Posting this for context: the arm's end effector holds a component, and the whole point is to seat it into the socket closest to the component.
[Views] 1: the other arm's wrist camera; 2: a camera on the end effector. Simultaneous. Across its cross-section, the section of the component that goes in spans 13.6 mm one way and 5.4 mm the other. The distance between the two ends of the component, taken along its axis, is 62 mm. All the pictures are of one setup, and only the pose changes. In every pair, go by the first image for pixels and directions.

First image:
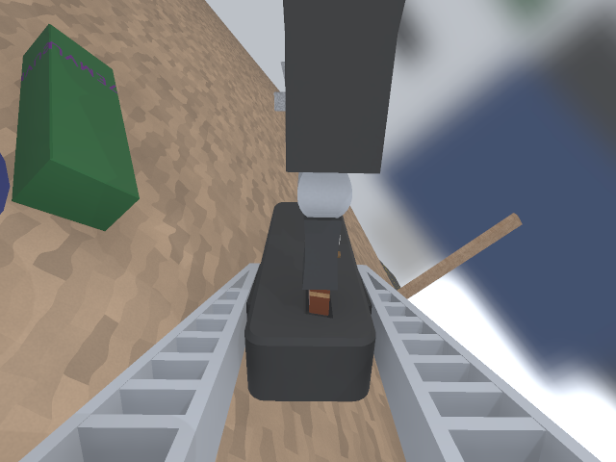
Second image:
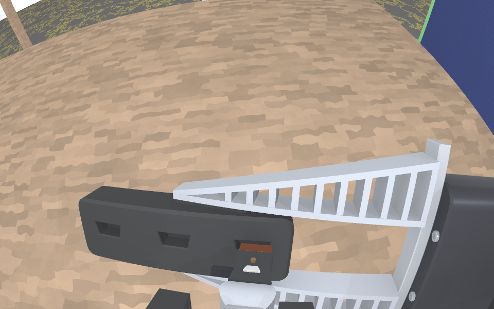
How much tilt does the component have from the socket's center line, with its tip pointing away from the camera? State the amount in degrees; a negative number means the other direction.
-2

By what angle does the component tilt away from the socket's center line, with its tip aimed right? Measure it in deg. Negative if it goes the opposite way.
0

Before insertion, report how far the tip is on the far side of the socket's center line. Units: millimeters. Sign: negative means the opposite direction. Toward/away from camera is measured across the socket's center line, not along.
-1.8

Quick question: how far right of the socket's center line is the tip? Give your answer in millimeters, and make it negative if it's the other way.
+0.2
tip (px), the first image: (317, 302)
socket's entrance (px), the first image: (317, 300)

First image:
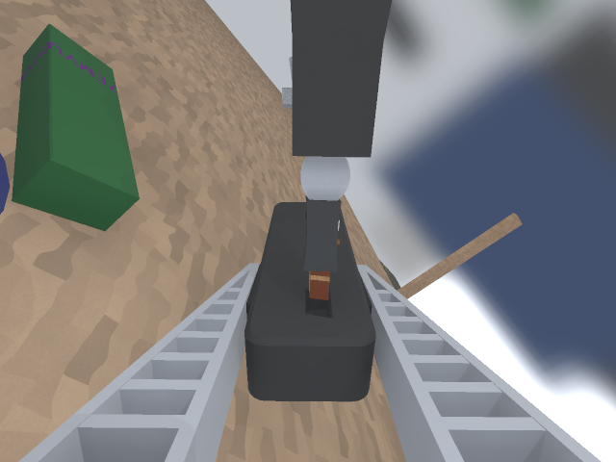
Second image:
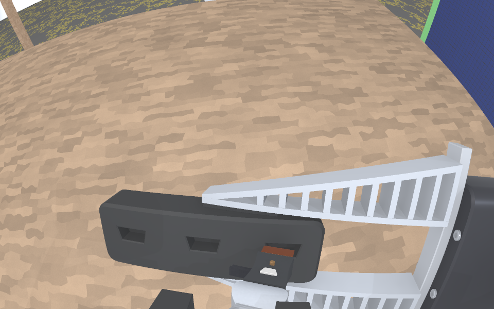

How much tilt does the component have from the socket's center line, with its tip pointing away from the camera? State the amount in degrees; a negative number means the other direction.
-13

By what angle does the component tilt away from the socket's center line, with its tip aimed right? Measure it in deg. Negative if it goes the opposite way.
0

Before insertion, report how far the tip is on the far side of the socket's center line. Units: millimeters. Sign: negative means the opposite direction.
+1.9

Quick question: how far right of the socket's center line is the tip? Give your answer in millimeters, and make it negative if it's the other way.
+0.1
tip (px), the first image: (317, 291)
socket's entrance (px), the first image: (317, 300)
